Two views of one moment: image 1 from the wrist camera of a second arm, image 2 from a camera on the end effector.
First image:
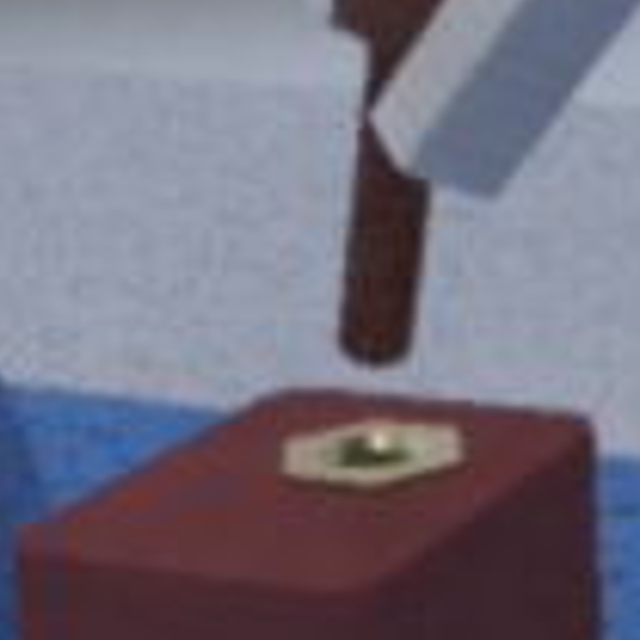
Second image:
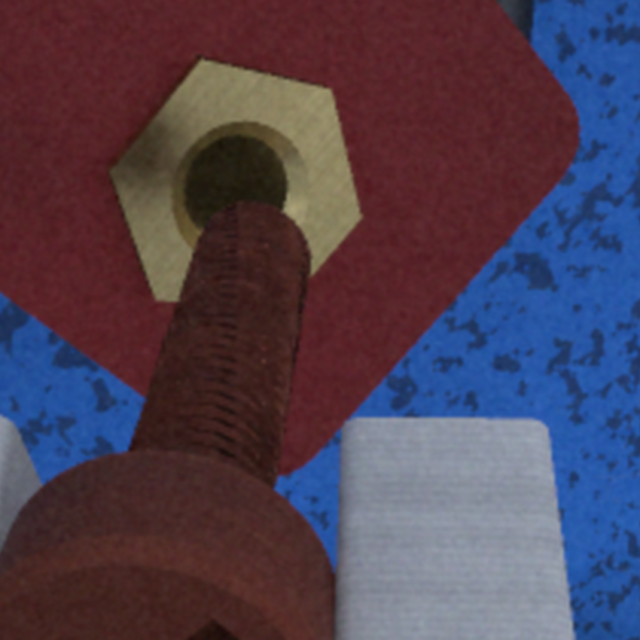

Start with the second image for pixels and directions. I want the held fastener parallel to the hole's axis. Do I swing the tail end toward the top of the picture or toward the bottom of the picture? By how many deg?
up, 1°
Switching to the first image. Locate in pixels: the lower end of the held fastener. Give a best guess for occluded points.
(374, 345)
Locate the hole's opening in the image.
(372, 451)
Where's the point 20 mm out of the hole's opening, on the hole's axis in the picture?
(361, 264)
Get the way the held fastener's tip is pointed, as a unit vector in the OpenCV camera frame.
[-0.16, 0.84, 0.52]
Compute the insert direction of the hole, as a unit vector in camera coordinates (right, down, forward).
[0.03, 0.98, 0.18]
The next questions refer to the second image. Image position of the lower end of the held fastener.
(254, 255)
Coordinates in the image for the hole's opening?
(241, 196)
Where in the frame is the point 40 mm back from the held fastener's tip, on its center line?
(171, 596)
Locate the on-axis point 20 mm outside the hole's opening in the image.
(338, 290)
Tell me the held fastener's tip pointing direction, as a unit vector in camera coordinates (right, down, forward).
[0.01, -0.62, 0.78]
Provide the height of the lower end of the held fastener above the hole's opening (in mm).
12.2 mm
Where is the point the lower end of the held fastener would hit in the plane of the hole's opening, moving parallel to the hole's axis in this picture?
(202, 201)
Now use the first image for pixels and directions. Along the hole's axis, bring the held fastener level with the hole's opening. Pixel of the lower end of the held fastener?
(381, 459)
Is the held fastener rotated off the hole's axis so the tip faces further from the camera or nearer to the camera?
further
